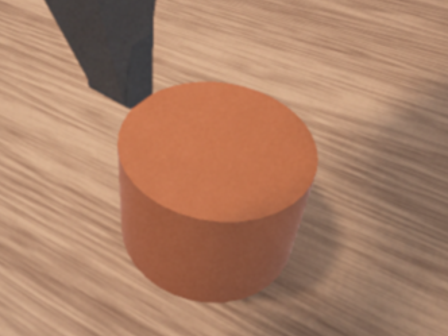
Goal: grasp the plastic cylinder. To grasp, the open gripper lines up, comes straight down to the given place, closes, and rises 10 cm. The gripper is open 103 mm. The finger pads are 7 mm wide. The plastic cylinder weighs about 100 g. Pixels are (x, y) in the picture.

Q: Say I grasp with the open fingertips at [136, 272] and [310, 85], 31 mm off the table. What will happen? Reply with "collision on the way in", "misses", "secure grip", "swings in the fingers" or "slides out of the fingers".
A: secure grip
